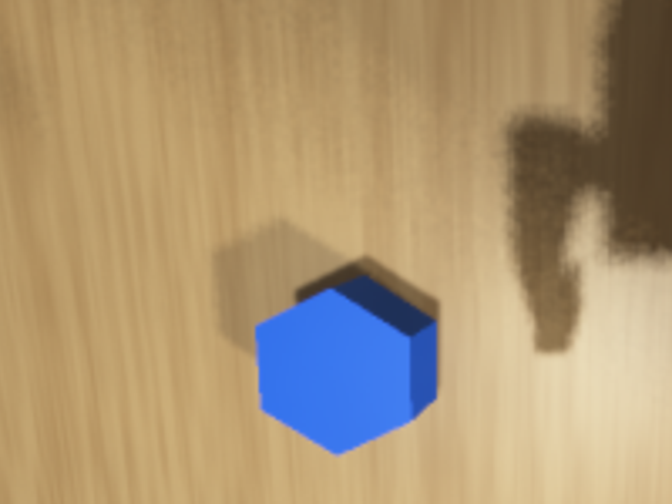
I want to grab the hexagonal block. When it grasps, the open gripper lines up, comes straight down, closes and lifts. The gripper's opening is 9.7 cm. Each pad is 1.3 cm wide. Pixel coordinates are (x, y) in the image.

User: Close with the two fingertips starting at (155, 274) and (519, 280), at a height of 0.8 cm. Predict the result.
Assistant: It slips out as the fingers close.
